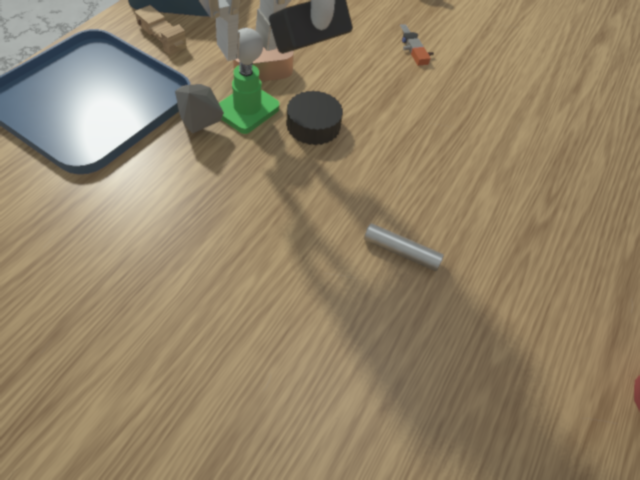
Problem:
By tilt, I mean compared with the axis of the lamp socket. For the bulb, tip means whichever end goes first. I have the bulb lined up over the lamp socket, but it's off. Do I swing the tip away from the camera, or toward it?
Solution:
Toward the camera.
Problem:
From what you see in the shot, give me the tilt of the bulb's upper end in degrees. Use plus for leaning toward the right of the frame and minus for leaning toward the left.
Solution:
5°
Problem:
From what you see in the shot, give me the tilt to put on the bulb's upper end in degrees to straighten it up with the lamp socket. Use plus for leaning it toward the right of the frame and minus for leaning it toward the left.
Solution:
-5°
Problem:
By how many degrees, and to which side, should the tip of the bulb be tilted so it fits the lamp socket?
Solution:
5° to the right
